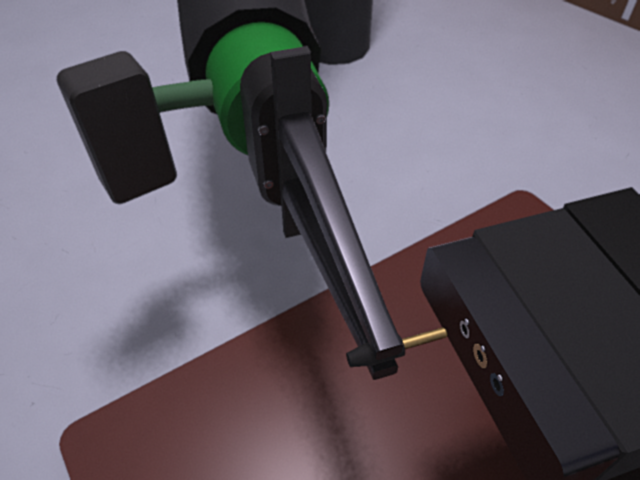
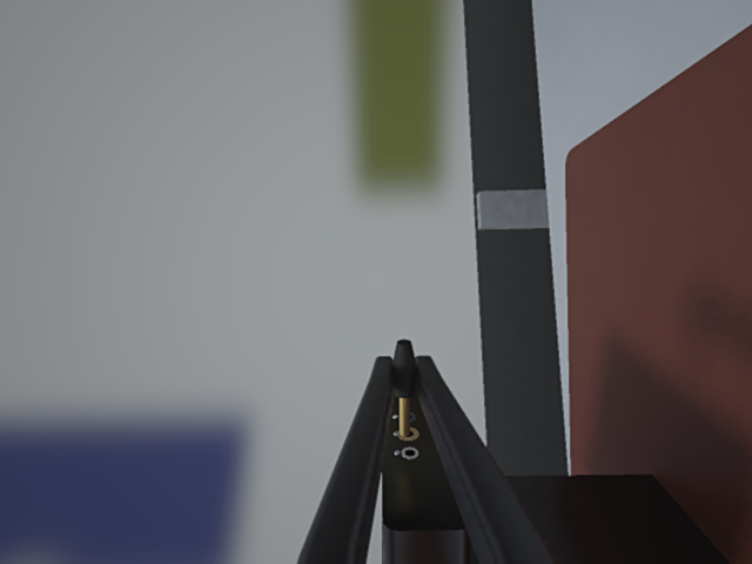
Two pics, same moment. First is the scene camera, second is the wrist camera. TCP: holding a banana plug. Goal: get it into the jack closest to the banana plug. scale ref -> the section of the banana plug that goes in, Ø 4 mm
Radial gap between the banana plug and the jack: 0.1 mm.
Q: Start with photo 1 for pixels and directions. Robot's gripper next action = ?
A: Shift the banana plug 1 mm toward the bottom of the picture and 2 mm further from the camera. Then slide it straight in.
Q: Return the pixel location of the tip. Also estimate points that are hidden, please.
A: (445, 332)
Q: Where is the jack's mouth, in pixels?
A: (464, 329)
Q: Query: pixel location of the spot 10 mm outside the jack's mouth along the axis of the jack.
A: (440, 336)
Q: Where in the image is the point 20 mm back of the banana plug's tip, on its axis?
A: (395, 346)
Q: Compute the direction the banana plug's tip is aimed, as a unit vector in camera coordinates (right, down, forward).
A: [0.95, -0.23, 0.21]
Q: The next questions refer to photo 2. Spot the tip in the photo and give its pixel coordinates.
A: (404, 434)
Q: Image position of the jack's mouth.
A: (410, 453)
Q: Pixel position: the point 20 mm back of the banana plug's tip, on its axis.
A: (404, 387)
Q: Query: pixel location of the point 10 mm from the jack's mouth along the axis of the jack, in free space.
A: (409, 430)
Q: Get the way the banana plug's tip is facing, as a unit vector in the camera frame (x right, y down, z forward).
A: [0.03, 0.96, 0.27]
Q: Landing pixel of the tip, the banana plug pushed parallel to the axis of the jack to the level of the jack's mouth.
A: (405, 453)
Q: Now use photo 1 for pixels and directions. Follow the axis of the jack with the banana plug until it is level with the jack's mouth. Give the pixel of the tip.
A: (465, 326)
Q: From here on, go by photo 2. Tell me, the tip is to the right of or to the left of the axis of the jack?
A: left
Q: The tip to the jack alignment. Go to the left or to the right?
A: right
